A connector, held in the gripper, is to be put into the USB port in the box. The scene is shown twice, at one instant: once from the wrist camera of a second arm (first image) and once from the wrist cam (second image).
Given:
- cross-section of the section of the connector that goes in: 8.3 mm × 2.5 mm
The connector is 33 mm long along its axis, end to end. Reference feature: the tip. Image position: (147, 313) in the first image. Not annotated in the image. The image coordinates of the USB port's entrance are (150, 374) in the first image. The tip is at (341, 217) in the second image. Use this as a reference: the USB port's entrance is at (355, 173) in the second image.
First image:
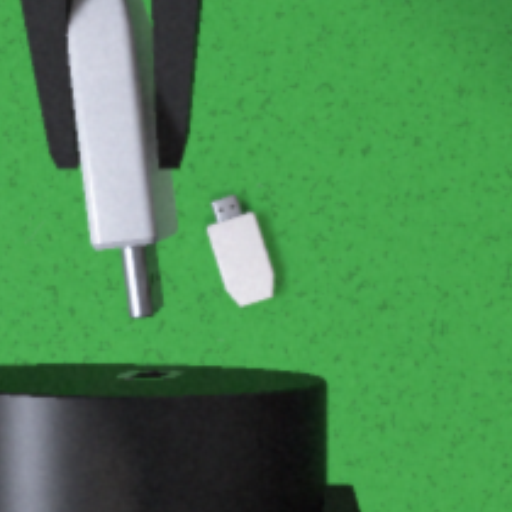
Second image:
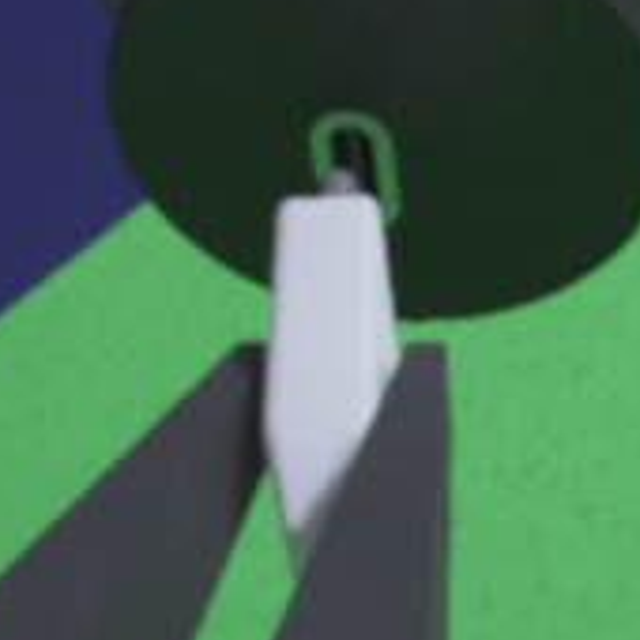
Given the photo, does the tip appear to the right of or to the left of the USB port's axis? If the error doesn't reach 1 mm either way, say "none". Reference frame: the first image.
none

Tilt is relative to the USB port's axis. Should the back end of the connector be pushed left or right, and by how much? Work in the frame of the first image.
Right, 8°

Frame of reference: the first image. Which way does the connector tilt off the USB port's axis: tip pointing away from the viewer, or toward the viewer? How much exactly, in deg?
Away, 5 deg

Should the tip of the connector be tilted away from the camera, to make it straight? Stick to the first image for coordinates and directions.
No

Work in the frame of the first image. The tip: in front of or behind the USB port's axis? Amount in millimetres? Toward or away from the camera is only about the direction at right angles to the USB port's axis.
In front, 2 mm

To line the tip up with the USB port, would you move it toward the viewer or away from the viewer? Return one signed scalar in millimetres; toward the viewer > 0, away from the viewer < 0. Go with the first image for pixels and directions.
-2
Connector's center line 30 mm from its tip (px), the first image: (110, 4)
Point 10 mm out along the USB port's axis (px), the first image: (151, 273)
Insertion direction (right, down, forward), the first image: [0.00, 0.99, -0.12]
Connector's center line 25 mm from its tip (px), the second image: (334, 486)
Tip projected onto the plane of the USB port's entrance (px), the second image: (353, 155)
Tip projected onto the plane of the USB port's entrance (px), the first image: (147, 376)
